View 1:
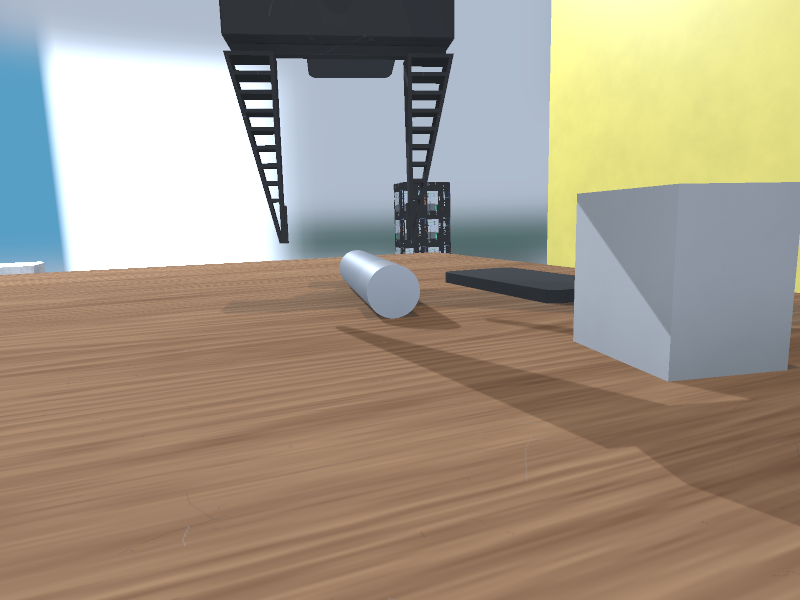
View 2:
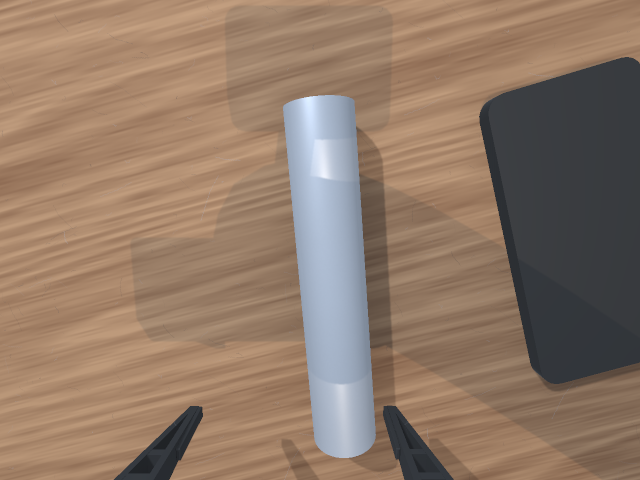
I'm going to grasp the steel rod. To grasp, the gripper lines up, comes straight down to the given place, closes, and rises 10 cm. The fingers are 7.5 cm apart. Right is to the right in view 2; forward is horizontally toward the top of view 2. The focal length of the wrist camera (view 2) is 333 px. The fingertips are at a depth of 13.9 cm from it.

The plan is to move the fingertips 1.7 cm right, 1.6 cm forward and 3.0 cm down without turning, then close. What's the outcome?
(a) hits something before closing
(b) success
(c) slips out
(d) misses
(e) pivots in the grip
e

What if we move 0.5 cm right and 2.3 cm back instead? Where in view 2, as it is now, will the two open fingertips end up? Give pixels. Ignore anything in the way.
[218, 460] and [393, 459]
